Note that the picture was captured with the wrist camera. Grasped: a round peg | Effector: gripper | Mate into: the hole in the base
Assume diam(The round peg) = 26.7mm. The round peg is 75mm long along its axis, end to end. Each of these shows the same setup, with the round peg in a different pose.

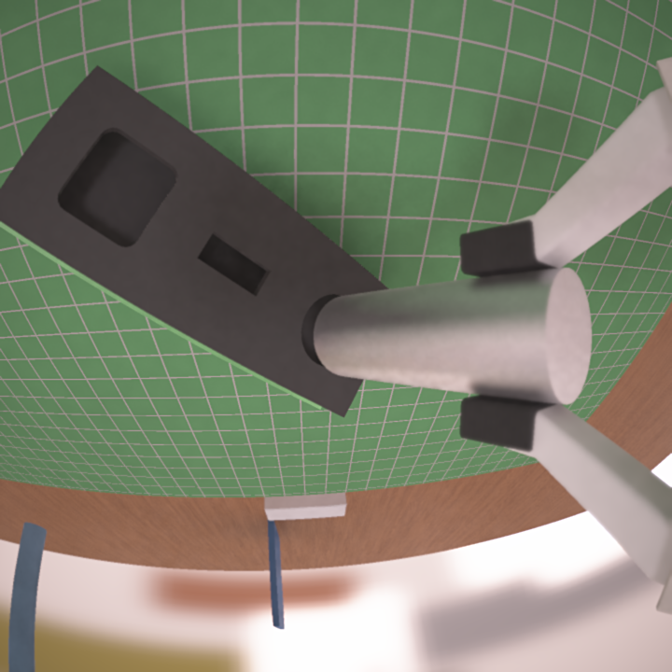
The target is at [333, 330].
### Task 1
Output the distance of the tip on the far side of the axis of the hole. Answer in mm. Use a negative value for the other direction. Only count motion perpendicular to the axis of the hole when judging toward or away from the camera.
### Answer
-6
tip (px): [348, 336]
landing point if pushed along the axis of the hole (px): [319, 328]
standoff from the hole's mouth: 18 mm

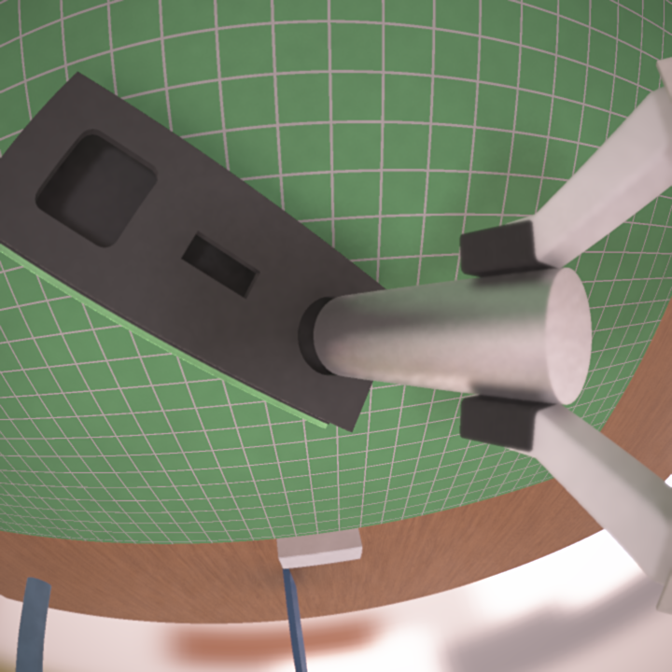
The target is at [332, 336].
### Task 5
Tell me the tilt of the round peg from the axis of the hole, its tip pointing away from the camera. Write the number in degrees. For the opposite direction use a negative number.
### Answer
0
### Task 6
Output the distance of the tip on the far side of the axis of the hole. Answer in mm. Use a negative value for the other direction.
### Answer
0
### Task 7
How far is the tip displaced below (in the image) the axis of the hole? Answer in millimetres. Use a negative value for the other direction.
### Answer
0
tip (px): [348, 336]
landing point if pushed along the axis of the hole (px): [332, 336]
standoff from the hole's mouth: 9 mm

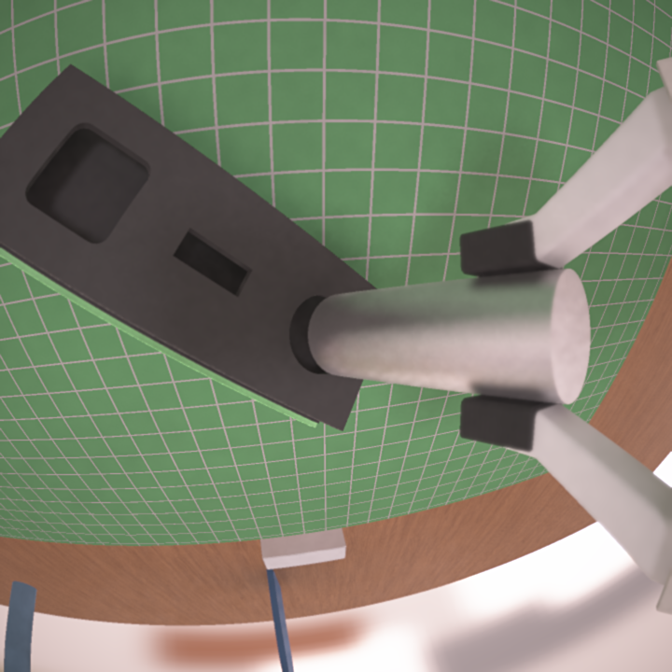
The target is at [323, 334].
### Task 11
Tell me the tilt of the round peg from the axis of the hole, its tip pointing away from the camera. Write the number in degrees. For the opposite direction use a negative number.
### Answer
0
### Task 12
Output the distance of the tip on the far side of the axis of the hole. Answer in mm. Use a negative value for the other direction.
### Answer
0
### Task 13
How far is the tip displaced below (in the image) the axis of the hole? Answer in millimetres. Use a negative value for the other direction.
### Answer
0
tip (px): [342, 334]
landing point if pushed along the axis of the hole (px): [323, 334]
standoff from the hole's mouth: 11 mm

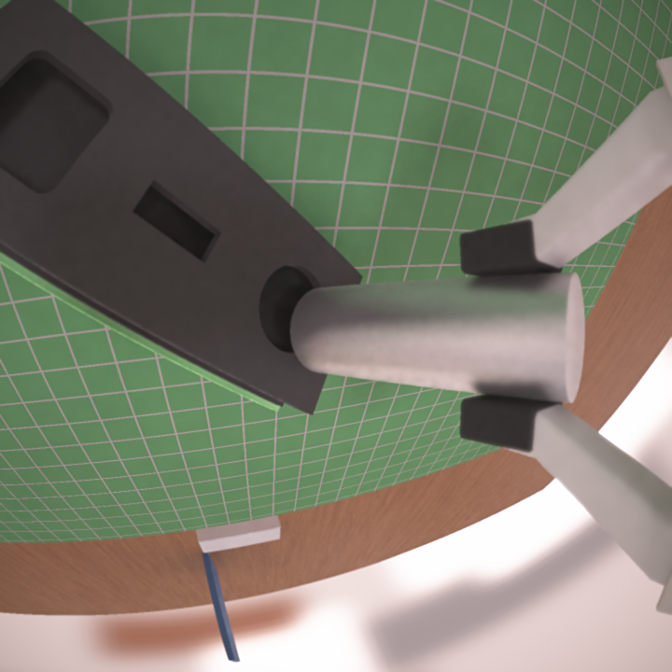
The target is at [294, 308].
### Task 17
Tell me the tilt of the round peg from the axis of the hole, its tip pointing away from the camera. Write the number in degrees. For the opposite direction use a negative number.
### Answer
3
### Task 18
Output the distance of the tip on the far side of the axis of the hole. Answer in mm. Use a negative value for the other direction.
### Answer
6
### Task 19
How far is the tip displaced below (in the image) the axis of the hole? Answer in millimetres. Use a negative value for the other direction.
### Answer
6
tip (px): [323, 330]
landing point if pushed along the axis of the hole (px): [308, 329]
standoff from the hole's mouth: 7 mm

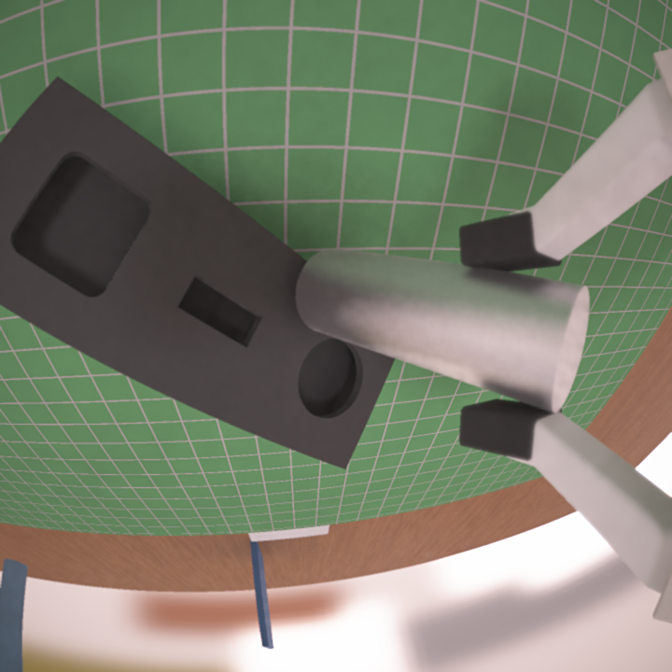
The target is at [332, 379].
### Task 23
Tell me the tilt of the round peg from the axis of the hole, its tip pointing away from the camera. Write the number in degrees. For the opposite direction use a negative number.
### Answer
-7
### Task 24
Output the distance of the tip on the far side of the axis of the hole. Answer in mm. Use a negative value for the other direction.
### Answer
-11
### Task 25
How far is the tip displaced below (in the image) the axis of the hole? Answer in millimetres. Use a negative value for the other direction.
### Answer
-28
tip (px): [329, 290]
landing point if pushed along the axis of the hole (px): [321, 290]
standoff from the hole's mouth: 5 mm

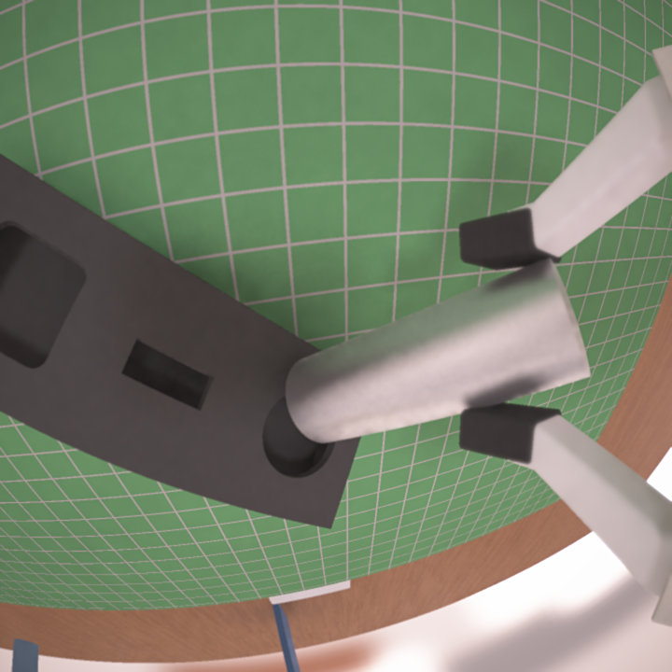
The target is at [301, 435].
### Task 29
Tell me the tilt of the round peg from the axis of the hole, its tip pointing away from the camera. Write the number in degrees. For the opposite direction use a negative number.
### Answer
-8
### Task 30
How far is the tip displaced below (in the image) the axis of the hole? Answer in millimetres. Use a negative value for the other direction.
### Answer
-12
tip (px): [319, 399]
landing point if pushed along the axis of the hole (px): [306, 398]
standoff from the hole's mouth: 7 mm

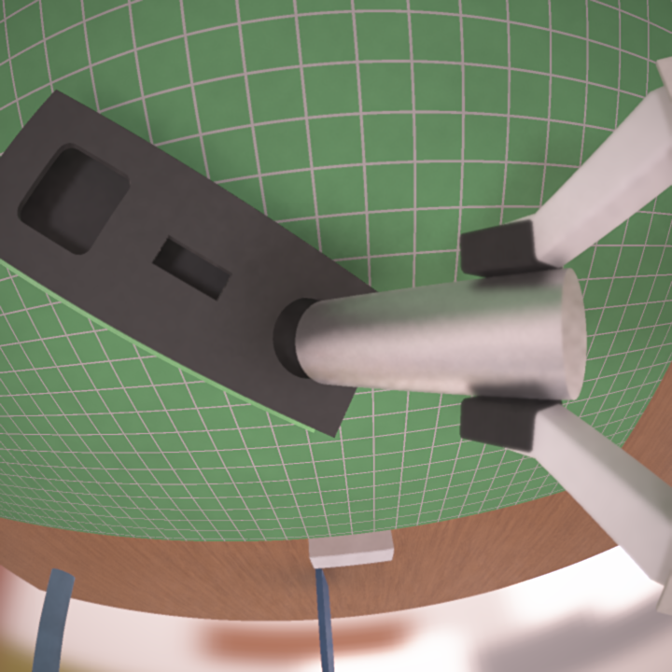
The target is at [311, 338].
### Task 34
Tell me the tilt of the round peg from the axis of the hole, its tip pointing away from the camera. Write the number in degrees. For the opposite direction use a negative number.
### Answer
-15
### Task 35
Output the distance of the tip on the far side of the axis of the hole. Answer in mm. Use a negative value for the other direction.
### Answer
2
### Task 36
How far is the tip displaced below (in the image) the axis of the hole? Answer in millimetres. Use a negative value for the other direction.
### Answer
1
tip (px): [329, 342]
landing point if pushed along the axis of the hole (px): [315, 341]
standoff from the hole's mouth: 10 mm

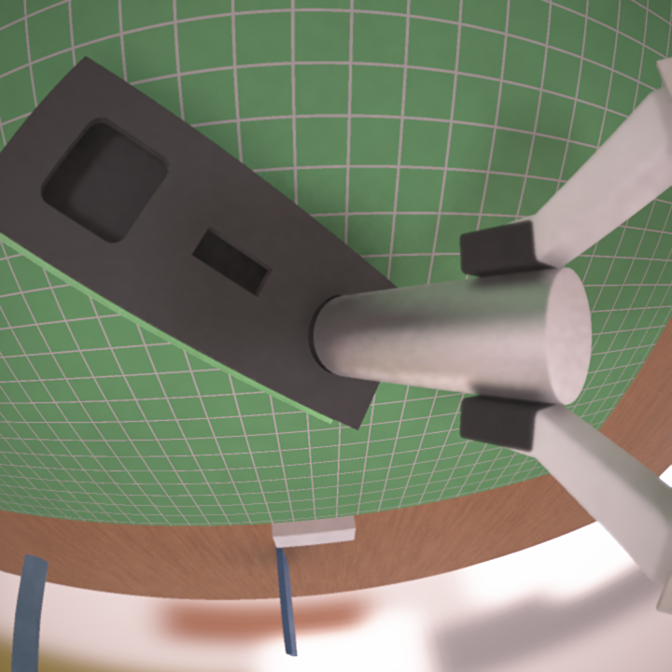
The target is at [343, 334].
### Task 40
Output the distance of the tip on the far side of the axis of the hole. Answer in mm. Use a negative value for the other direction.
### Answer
-2
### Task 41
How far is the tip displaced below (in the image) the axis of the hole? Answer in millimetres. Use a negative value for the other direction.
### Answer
0
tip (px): [348, 336]
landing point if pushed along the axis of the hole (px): [337, 334]
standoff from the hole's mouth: 6 mm
